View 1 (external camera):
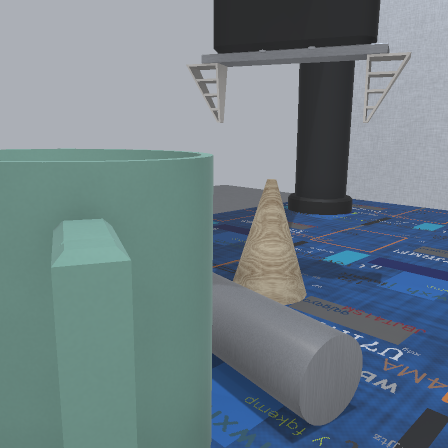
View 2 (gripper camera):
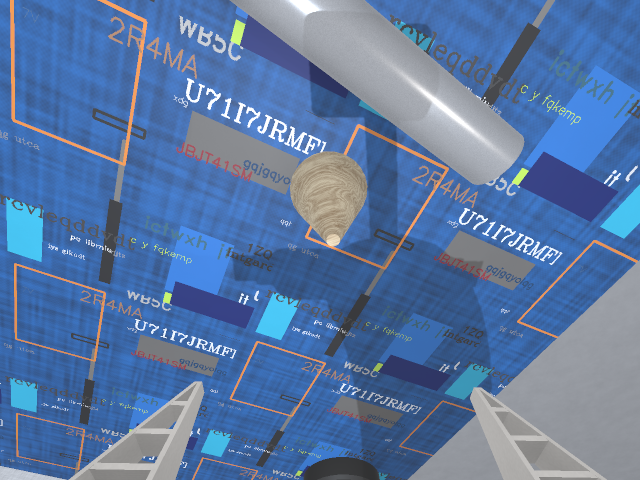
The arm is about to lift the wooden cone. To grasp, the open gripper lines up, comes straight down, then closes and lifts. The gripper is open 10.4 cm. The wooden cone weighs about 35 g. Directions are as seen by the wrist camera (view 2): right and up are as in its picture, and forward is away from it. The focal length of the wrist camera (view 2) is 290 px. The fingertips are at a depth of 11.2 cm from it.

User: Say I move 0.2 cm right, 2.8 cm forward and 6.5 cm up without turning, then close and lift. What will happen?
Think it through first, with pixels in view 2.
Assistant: Open fingertips: [230, 223] and [445, 229]
Their height above the table: 5.9 cm
Way in: clear.
The fingers overlap it by 1.6 cm from their tips.
Width at the pads: 1.5 cm
Once gripped, the pads press on it about 15° from head-on.
Weight: about 35 g
Center of mass: [329, 201], 0.0 cm horizontally from the middle of where it's gripped
The pads can hold that.
Answer: It's held firmly, and lifts cleanly.

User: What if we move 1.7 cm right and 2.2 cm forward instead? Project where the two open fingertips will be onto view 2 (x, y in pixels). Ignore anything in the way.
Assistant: [259, 363] and [484, 368]

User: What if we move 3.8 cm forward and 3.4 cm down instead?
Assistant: [232, 415] and [433, 419]

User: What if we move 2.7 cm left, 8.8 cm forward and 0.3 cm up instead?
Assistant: [216, 318] and [366, 322]

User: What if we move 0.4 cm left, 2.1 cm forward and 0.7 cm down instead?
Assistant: [213, 379] and [440, 384]
